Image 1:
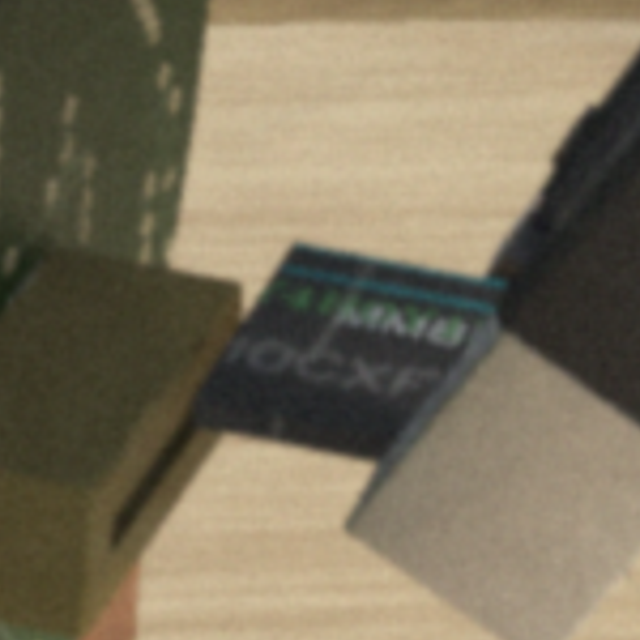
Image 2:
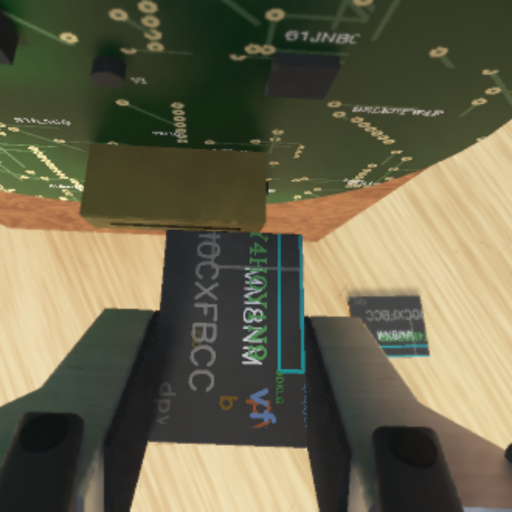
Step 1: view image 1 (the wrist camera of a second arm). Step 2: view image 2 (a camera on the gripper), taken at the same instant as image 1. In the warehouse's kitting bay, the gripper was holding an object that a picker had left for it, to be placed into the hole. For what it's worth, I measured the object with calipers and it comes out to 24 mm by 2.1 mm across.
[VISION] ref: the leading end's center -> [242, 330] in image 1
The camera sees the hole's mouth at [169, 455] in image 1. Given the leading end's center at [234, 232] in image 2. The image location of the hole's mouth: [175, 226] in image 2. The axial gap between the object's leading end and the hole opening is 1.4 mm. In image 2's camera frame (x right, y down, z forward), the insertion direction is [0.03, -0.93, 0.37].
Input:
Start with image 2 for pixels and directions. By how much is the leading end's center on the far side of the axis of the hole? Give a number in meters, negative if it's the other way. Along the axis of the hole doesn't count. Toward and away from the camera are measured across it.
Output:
-0.0049
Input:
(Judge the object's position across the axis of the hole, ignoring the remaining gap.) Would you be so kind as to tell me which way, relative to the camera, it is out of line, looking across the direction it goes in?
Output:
Toward the camera
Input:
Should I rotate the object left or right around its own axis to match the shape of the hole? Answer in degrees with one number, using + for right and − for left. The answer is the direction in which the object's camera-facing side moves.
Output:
3.0
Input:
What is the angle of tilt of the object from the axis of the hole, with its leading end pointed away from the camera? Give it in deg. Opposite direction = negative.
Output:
0.0
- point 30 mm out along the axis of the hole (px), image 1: [601, 544]
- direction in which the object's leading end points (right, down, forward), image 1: [-0.97, -0.19, 0.17]
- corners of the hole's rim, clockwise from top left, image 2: [107, 222], [241, 228], [239, 230], [110, 225]
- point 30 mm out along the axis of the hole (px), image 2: [160, 409]
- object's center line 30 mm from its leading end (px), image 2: [227, 428]
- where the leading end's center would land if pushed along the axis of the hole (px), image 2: [234, 224]
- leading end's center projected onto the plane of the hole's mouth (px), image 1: [222, 326]
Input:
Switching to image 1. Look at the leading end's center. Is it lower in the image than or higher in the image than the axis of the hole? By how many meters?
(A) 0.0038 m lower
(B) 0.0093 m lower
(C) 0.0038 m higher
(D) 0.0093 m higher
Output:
D
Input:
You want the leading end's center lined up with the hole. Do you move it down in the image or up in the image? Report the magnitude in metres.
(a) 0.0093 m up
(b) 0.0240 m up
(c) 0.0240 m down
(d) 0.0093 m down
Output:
d
